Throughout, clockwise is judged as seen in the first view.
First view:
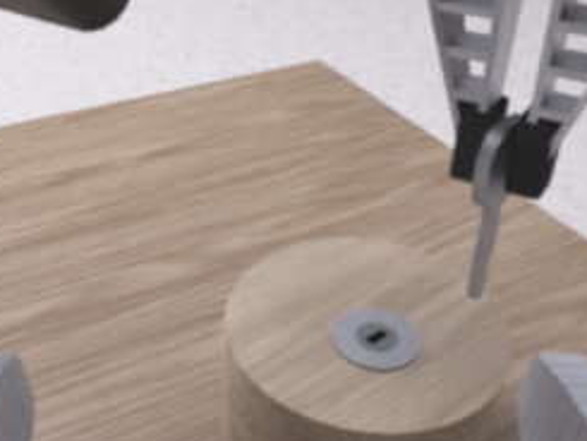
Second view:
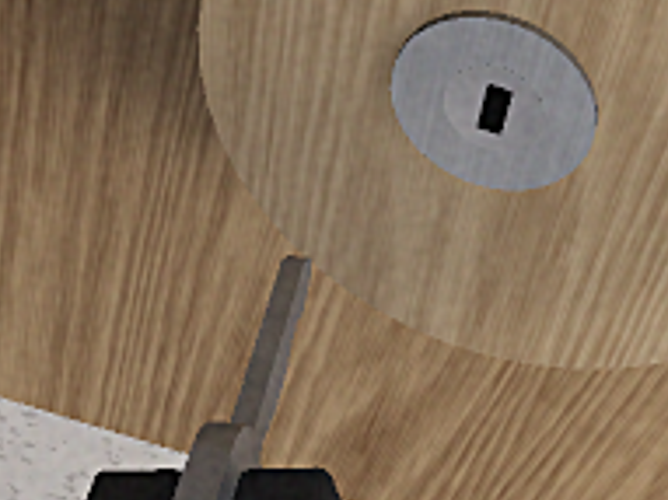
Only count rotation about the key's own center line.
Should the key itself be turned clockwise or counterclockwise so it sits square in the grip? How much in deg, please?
counterclockwise, 10 degrees
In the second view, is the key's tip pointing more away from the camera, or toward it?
away
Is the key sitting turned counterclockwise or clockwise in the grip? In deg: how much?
clockwise, 10 degrees
